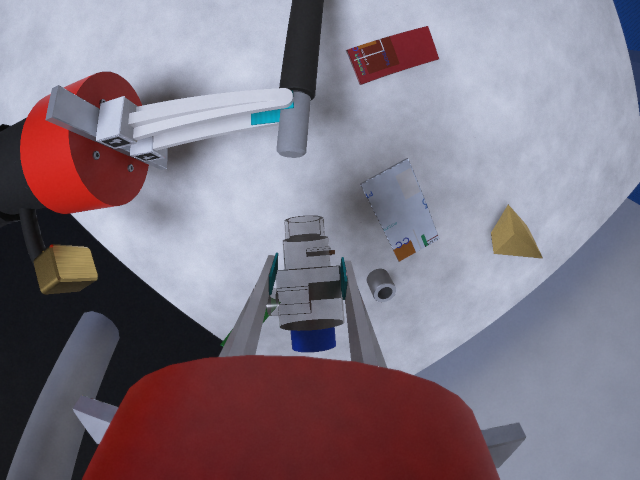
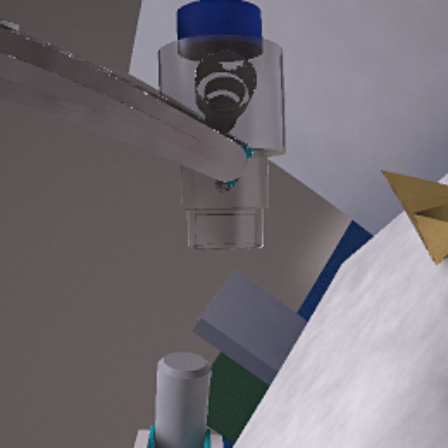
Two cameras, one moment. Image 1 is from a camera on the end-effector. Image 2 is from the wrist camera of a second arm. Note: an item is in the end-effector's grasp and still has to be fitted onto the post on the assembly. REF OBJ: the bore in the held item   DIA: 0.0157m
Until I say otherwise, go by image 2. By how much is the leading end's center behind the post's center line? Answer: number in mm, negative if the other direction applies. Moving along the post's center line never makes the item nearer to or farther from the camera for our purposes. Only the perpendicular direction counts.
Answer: 8

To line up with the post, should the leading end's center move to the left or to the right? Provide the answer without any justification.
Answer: Left

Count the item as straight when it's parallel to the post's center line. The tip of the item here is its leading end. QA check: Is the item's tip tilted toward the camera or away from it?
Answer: The tip is tilted 9° toward the camera.

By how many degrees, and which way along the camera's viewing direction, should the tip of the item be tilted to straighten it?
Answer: 9° away from the camera

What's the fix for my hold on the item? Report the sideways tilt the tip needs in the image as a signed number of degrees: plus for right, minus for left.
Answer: -6°

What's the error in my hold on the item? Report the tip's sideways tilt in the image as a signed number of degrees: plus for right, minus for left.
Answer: 6°

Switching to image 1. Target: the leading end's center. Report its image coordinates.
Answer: [303, 219]

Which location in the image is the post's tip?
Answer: [291, 154]

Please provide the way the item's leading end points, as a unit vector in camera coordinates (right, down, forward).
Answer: [-0.08, -0.99, 0.11]

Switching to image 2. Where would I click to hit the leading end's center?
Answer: [226, 246]

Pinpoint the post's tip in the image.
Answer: [184, 361]

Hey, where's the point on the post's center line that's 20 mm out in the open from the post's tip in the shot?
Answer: [189, 290]

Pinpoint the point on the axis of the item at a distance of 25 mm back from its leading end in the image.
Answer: [223, 151]

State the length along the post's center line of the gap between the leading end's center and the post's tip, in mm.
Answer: 30

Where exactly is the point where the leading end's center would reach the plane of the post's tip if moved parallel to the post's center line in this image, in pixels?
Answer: [216, 351]

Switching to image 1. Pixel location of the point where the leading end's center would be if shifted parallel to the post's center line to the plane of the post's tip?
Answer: [308, 160]

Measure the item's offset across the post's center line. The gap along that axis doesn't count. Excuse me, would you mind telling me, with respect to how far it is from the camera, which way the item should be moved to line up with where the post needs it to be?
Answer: Nearer the camera
